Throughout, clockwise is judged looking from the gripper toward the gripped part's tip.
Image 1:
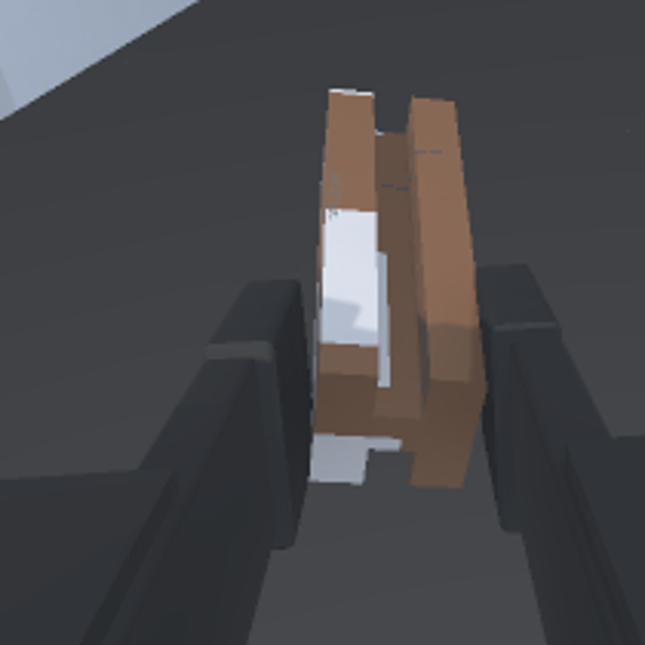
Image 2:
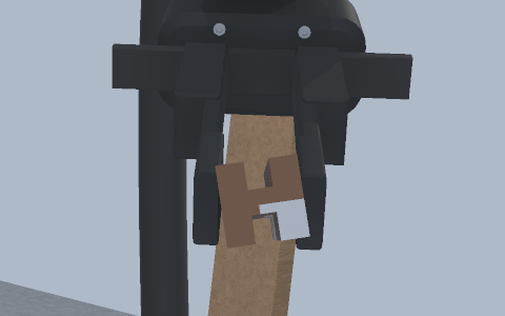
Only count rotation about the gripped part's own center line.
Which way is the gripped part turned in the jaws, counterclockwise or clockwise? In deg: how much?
10.8° clockwise
